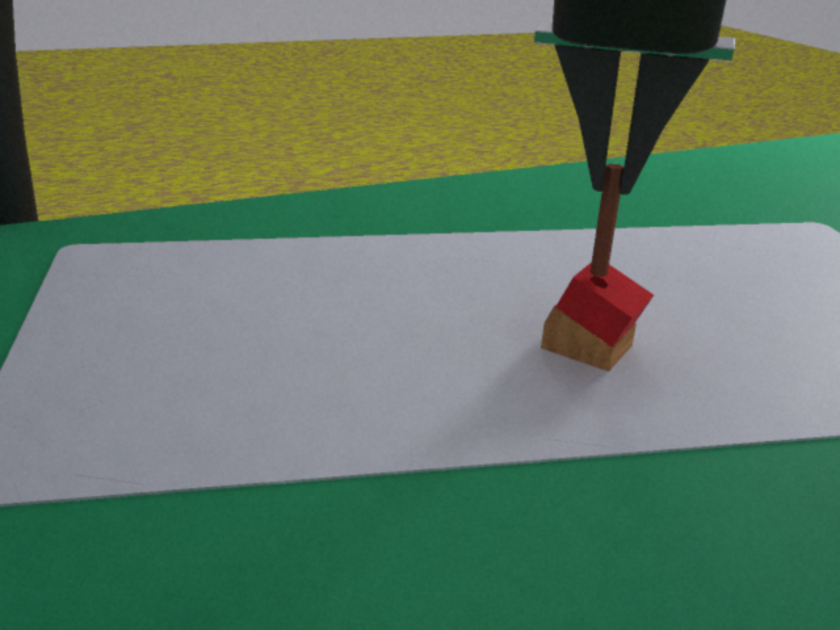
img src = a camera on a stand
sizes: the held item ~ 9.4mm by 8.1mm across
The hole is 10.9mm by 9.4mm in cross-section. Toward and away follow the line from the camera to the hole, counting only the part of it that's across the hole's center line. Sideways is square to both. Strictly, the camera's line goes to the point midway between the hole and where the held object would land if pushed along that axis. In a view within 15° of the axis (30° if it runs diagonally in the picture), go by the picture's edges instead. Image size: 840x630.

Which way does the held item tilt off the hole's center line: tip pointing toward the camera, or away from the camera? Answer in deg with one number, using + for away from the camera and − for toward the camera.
-4

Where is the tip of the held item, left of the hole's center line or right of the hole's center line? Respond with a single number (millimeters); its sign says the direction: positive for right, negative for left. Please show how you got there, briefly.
Tip at x=598, y=273, hole at x=599, y=282
Gap along the axis ≈ 3.9 mm
Pushed straight in, it lands at x=595, y=278
Its miss has a component of 5.2 px left
Scale that way ≈ 1.92 px/mm
Offset = 5.2 / 1.92 = 2.7 mm
Answer: -2.7

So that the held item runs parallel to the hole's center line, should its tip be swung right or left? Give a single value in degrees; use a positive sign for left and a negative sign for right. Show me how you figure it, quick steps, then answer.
Tip at x=598, y=273
50 mm back along its center line: x=612, y=181
If it were straight, that would be at x=646, y=196
The difference has a component of 36.2 px left
At about 2.04 px/mm, that's 36.2 / 2.04 = 17.7 mm
Its rear end leans asin(17.7 / 50) = 21° that way, so its tip points right
Answer: 21

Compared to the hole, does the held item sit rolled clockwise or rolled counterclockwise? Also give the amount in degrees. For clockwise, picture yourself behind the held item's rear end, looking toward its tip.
Unclear from this view: probably between 24° clockwise and 10° counterclockwise. A closer look or another angle would help.
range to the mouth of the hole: 45.0 cm
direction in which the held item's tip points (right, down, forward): [-0.05, 0.89, 0.45]
